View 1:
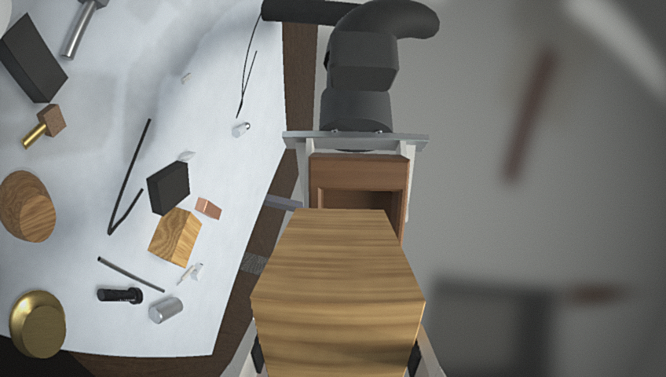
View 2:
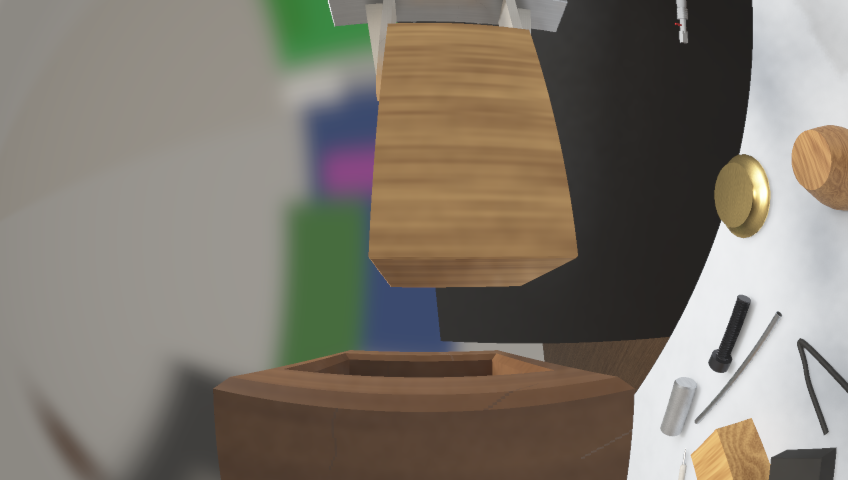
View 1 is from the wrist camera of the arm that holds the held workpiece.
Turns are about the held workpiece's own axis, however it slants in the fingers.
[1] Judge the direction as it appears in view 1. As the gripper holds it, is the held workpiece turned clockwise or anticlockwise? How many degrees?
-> 0°
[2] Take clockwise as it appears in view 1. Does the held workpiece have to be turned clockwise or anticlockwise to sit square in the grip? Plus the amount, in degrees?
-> 0°
